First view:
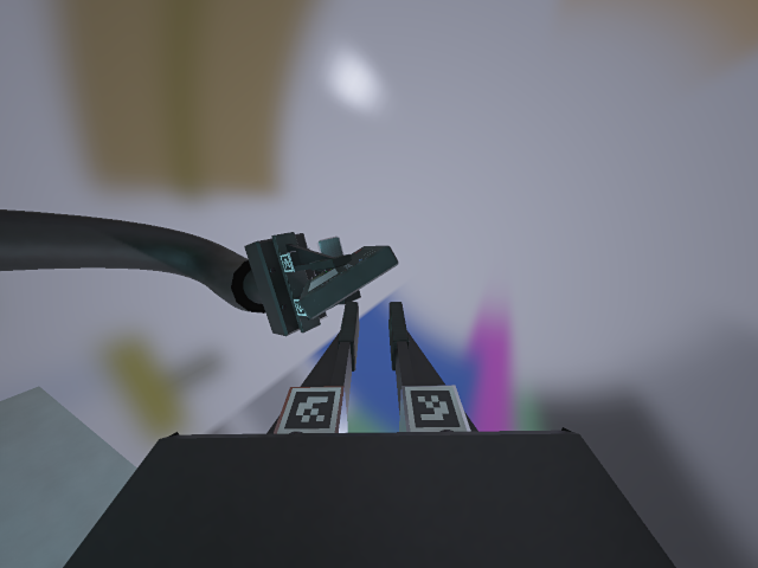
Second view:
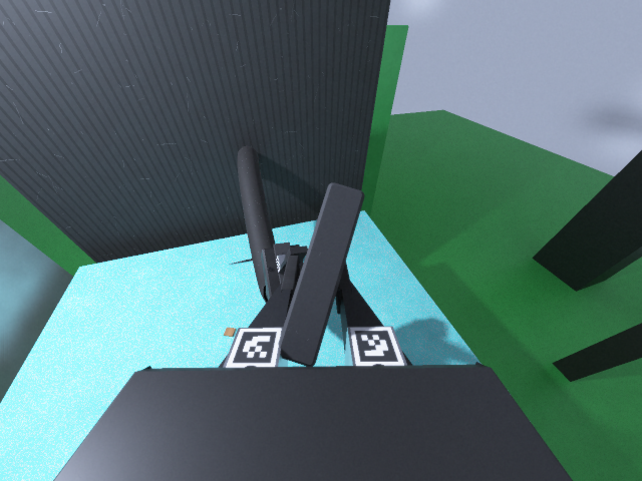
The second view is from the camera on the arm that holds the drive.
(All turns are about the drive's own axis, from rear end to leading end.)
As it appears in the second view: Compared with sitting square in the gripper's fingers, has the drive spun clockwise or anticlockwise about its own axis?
clockwise
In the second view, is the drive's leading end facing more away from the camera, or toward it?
away
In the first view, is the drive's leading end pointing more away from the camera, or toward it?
toward
